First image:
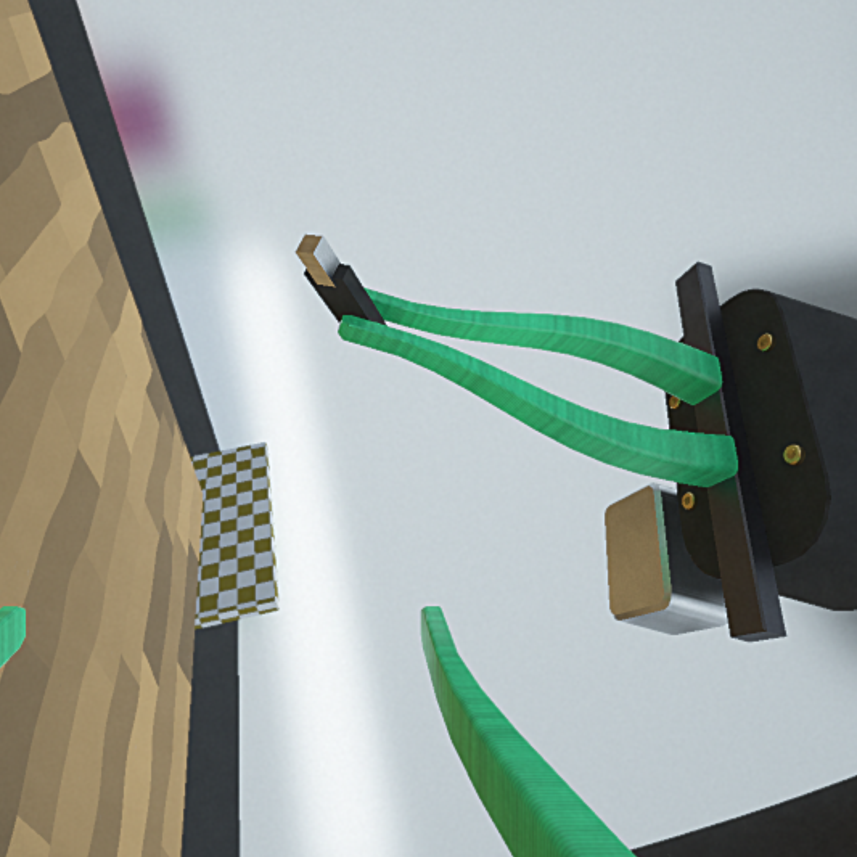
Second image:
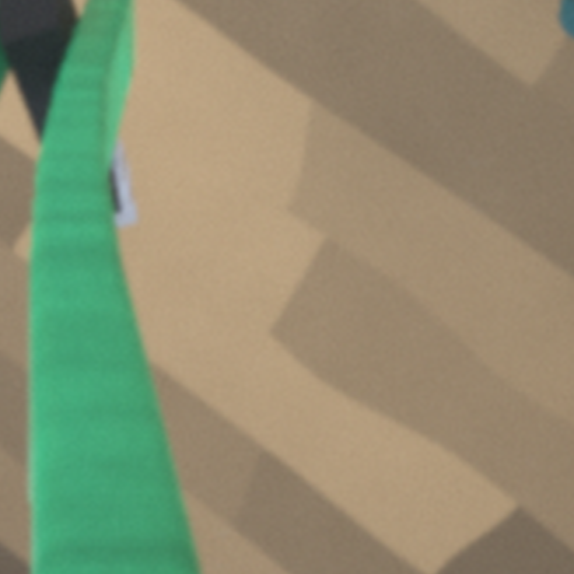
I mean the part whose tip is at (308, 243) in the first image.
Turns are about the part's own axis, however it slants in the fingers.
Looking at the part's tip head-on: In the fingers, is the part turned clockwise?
yes
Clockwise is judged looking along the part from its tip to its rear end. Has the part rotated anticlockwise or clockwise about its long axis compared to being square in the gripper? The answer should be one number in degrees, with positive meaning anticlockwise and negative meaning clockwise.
-16
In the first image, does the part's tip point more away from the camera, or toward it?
toward
